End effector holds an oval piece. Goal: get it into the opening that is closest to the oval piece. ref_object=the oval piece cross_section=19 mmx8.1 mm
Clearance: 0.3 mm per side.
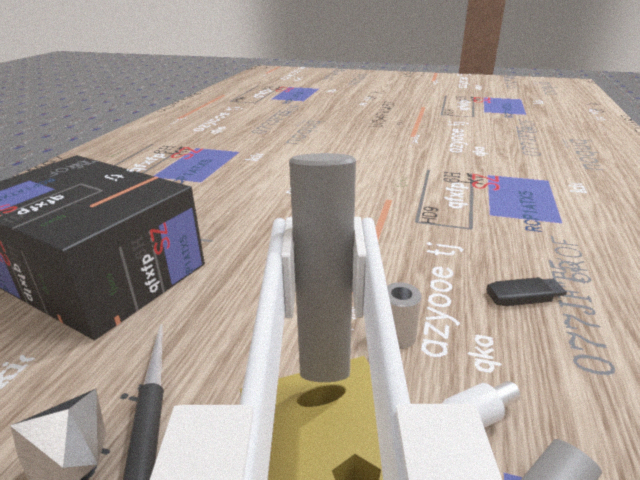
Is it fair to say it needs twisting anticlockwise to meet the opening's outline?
Yes
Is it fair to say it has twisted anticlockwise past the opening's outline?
No
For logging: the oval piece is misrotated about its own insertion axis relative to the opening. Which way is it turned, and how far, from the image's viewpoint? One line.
clockwise 19 degrees
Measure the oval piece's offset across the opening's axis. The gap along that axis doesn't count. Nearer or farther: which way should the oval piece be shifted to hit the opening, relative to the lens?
Nearer
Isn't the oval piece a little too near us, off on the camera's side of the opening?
No
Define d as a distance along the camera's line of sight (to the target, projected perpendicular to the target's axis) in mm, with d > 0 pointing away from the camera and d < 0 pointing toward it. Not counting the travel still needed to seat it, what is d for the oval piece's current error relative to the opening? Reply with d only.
1.8
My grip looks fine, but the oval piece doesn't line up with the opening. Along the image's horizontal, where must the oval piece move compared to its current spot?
To the left of it.
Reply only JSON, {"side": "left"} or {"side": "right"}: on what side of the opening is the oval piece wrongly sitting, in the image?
{"side": "right"}
